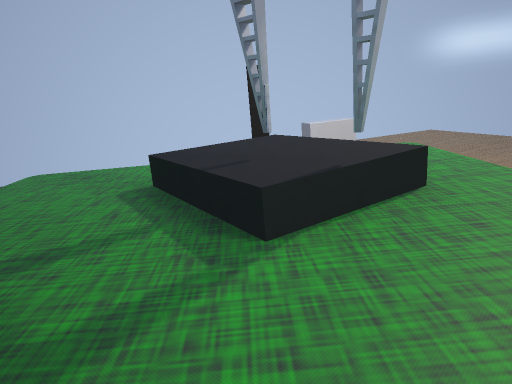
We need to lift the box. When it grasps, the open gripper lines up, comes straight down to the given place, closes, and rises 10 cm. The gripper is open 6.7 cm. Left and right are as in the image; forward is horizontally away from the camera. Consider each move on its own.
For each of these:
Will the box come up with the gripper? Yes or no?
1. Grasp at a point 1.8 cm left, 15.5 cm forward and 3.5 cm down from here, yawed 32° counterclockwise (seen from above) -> No
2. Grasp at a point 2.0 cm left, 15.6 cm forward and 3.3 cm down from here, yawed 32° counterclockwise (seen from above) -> No
